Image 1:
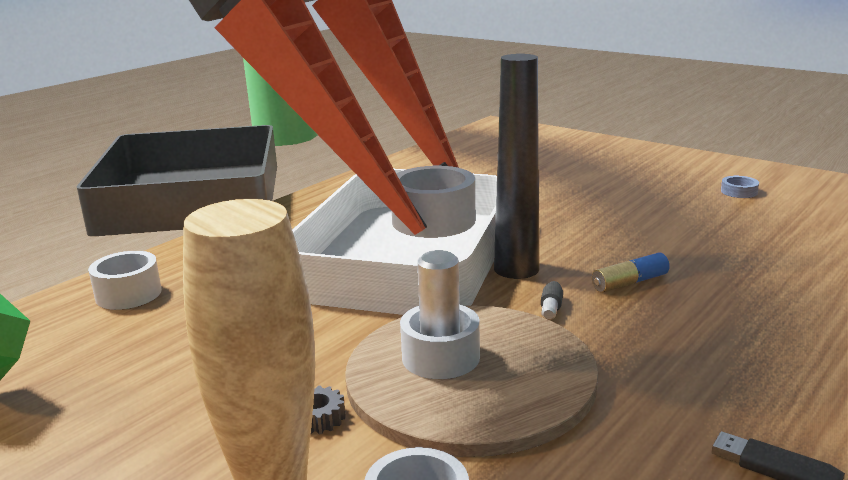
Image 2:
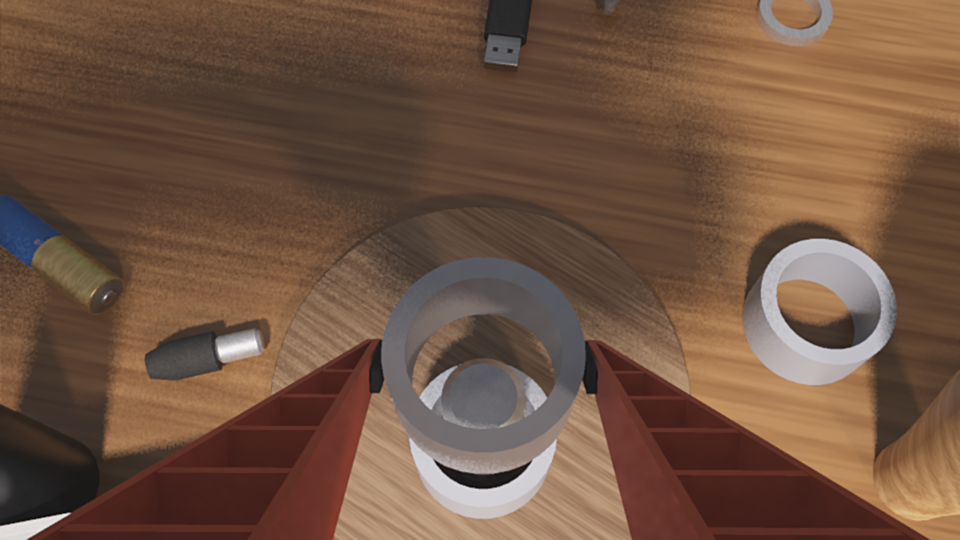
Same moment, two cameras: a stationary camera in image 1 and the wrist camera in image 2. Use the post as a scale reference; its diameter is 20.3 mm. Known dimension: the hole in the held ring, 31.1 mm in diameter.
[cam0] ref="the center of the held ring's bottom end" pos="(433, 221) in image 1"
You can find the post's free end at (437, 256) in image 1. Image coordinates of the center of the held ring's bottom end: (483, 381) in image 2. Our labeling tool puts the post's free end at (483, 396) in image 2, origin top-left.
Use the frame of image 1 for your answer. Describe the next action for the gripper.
It's lined up and straight, so guide it straight on.
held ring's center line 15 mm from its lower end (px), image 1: (432, 192)
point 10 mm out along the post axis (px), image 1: (437, 238)
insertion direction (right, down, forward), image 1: [0.03, 0.92, 0.40]
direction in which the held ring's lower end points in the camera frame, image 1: [0.04, 0.92, 0.39]
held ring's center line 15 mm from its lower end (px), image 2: (483, 360)
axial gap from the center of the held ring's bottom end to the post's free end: 18.2 mm
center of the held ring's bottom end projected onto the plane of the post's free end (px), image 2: (483, 402)
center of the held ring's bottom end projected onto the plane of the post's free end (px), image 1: (435, 256)
